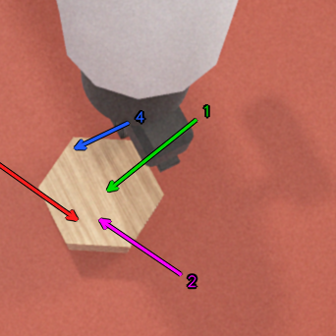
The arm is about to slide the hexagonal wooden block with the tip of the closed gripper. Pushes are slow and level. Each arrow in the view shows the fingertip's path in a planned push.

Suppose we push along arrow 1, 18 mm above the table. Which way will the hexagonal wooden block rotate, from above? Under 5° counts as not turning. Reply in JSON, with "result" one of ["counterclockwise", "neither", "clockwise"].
{"result": "neither"}
